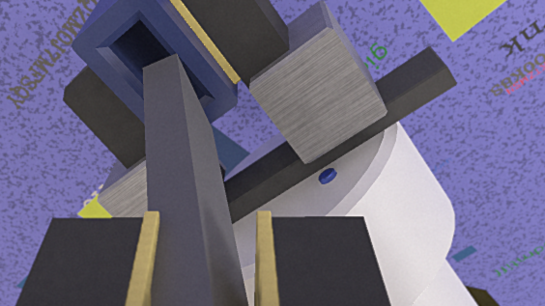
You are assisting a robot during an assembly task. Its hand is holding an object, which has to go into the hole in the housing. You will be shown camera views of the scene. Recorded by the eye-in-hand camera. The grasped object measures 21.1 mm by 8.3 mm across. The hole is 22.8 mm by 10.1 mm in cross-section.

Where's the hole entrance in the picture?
(157, 74)
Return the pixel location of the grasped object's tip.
(178, 98)
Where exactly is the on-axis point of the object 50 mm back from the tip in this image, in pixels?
(197, 238)
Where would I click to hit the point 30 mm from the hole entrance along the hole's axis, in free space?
(140, 136)
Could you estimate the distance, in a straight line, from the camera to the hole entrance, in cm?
13.7 cm
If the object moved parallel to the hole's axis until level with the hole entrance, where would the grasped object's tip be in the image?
(179, 95)
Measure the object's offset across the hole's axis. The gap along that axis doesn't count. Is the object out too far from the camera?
Yes
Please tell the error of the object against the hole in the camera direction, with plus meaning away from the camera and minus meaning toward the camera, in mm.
+3.6 mm
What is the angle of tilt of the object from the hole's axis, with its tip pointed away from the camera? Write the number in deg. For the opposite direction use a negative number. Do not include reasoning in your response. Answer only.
-1
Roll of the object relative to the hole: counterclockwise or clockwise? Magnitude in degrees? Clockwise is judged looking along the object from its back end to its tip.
clockwise, 17 degrees
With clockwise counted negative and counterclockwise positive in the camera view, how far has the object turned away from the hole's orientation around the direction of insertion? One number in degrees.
-17°
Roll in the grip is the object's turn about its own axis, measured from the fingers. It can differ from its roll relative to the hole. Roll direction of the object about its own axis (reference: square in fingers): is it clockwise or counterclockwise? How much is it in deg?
counterclockwise, 20 degrees
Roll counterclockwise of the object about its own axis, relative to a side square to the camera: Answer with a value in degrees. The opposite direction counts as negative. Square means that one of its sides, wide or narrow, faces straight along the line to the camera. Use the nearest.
17
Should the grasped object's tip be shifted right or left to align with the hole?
left
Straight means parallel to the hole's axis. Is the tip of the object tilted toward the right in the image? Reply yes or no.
no
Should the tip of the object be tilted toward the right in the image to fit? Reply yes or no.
yes
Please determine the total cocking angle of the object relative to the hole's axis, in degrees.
8 degrees
